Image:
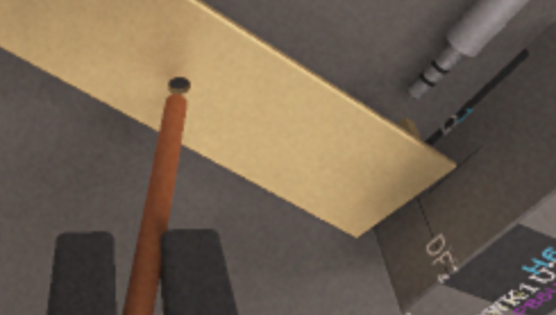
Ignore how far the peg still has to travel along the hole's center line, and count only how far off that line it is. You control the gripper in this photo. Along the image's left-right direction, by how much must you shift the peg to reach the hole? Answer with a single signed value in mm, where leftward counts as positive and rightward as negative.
-0.8 mm
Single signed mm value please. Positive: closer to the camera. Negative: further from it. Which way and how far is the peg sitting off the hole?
-2.0
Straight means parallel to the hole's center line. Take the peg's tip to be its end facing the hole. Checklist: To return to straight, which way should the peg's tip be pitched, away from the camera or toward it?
The tip should be pitched 8° toward the camera.
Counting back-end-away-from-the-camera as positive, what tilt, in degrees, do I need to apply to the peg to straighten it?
8 degrees
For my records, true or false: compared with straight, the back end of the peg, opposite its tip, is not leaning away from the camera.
True
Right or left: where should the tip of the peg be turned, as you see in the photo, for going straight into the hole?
left
